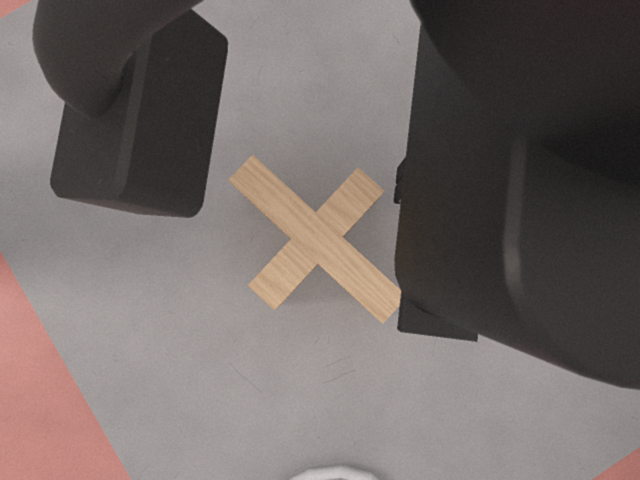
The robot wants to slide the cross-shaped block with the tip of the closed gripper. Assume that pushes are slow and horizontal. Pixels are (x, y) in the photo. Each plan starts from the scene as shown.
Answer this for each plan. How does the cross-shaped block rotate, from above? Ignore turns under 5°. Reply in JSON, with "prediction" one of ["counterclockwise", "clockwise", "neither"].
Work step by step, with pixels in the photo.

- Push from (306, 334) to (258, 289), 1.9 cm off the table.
Center of mass: (317, 240)
Looking along the push, its line passes 3.2 cm left of the center of mass.
Pushing on the left turns it clockwise.
Answer: {"prediction": "clockwise"}

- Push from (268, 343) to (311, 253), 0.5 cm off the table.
Center of mass: (317, 240)
The line of the push goes through the center of mass.
The fingertip meets that side 34° from head-on, so it slides along it, and the force ends up left of the center of mass.
That turns it clockwise.
Answer: {"prediction": "clockwise"}

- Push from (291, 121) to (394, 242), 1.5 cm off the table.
Center of mass: (317, 240)
Looking along the push, its line passes 2.5 cm left of the center of mass.
Pushing on the left turns it clockwise.
Answer: {"prediction": "clockwise"}

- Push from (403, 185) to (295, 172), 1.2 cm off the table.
Center of mass: (317, 240)
Looking along the push, its line passes 3.0 cm right of the center of mass.
Pushing on the right turns it counterclockwise.
Answer: {"prediction": "counterclockwise"}

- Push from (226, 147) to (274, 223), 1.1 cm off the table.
Center of mass: (317, 240)
Looking along the push, its line passes 1.2 cm right of the center of mass.
Pushing on the right turns it counterclockwise.
Answer: {"prediction": "counterclockwise"}
